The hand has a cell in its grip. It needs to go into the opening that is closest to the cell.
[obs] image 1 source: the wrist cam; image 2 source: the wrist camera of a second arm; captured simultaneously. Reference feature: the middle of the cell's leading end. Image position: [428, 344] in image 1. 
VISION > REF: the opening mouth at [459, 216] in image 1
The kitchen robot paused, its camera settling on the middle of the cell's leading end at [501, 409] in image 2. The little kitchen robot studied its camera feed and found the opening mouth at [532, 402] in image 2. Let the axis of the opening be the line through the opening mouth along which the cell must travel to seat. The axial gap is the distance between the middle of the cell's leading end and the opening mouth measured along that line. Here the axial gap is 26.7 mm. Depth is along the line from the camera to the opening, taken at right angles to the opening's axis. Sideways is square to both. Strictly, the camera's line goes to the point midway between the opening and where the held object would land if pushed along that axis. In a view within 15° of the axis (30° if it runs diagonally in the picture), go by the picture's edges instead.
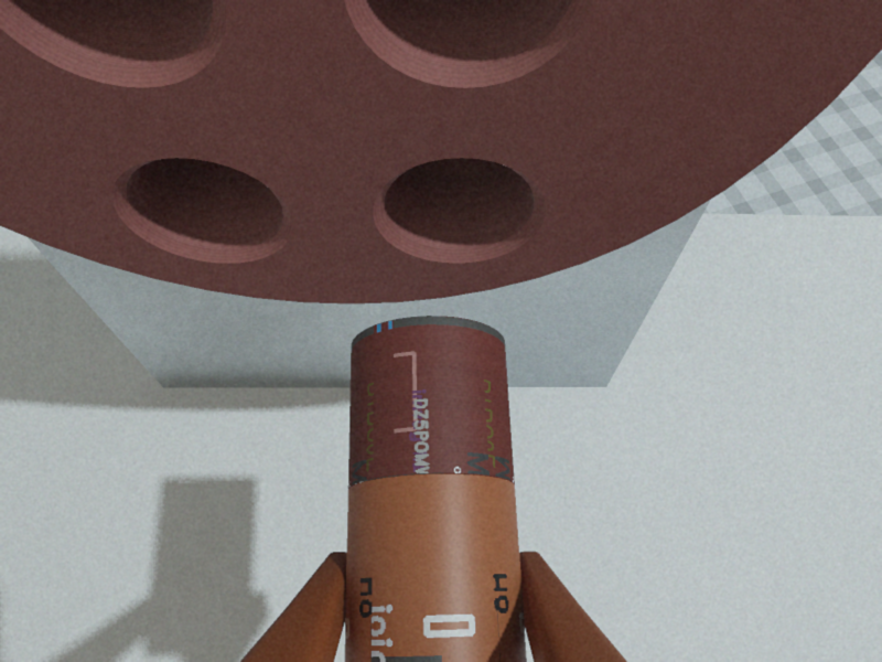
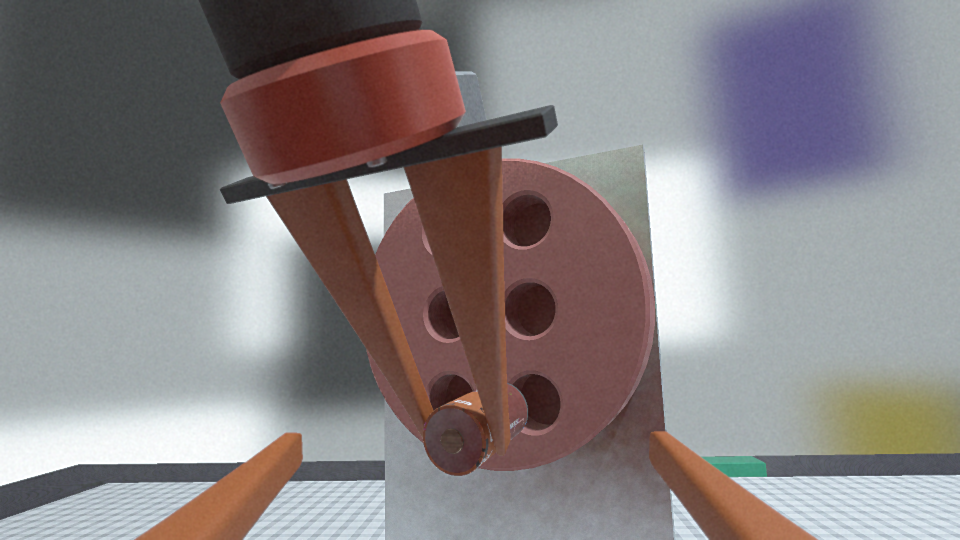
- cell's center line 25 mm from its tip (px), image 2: [479, 423]
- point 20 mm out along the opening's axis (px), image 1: [460, 310]
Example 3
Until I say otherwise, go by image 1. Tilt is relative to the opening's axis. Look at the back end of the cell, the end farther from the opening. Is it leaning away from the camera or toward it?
Away
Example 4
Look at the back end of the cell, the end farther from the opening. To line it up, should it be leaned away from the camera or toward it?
Toward it
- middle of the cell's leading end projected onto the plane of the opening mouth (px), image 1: [428, 216]
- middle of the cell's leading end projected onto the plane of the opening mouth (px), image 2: [521, 402]
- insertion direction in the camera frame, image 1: [0.00, -0.89, 0.46]
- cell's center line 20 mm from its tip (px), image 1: [431, 462]
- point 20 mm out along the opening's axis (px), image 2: [518, 407]
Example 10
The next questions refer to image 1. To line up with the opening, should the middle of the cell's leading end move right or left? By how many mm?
right, 6 mm
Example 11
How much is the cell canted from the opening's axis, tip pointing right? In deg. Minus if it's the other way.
-1
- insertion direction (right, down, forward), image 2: [0.42, 0.11, 0.90]
